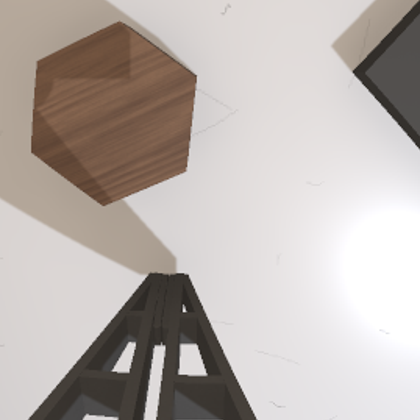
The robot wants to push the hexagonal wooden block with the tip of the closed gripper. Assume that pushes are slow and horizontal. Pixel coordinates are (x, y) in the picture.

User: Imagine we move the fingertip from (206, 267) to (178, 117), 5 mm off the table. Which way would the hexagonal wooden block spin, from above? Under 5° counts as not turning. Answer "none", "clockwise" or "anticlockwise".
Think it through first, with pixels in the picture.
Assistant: In the picture, it goes mostly up.
The center of mass is at (115, 112).
The push's line passes right of the center of mass.
Pushing up, right of the center of mass, turns it counterclockwise.
Answer: anticlockwise
